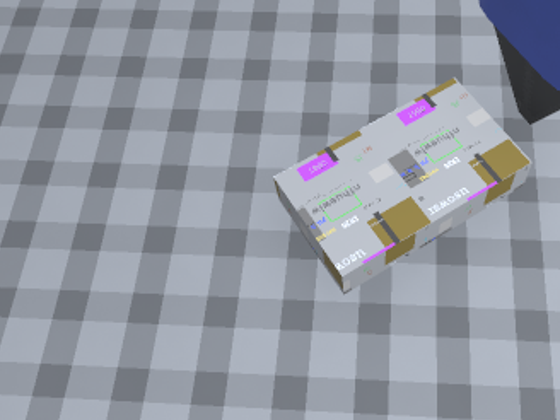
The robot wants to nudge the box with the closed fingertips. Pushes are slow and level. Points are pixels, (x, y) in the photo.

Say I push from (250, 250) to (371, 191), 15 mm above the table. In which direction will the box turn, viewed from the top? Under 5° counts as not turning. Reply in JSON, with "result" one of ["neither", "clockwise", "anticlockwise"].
{"result": "neither"}
